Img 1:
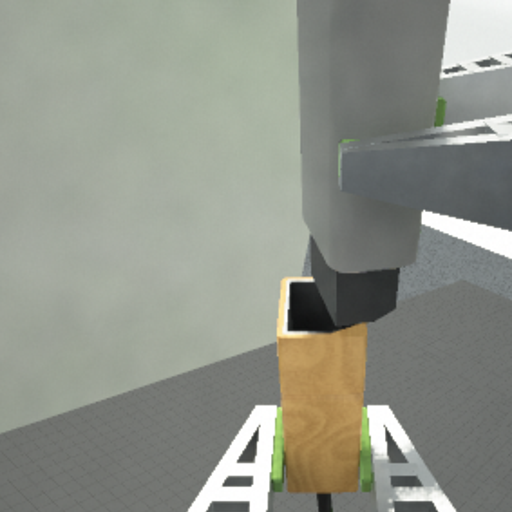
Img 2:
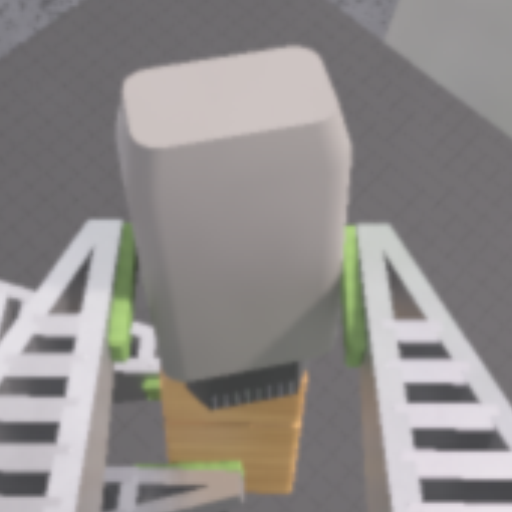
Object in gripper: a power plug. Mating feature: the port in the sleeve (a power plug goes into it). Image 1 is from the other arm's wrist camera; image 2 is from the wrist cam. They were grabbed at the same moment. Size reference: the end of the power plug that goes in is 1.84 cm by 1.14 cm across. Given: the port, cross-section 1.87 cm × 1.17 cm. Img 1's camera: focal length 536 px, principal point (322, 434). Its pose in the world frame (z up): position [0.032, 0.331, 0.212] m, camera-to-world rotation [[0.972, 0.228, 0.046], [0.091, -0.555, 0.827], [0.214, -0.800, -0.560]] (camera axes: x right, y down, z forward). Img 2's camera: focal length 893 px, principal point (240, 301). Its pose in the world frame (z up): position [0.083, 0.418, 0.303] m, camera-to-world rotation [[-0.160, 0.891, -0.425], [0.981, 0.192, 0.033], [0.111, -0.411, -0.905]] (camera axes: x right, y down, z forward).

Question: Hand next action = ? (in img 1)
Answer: Tilt the power plug's back end 3.0° to the far side, pivoting on its tip. Roll it 12.9° clockwise, as seen from its back end. Shift the power plug 6 mm left and 2 mm to the near side. Then slide it straight in.
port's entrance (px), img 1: (321, 304)
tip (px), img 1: (353, 295)
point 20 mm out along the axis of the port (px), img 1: (321, 184)
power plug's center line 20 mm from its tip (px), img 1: (358, 178)
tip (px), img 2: (246, 371)
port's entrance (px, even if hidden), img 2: (234, 341)
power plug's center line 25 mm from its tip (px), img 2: (239, 262)
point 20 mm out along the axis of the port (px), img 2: (235, 256)
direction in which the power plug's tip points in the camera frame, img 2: [0.04, 0.61, 0.79]
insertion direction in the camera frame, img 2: [-0.01, 0.61, 0.80]
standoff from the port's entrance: 1 mm
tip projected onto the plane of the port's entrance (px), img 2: (245, 373)
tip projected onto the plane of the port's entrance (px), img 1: (353, 299)

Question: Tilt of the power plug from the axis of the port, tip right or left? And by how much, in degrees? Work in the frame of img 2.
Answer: 3.0° right
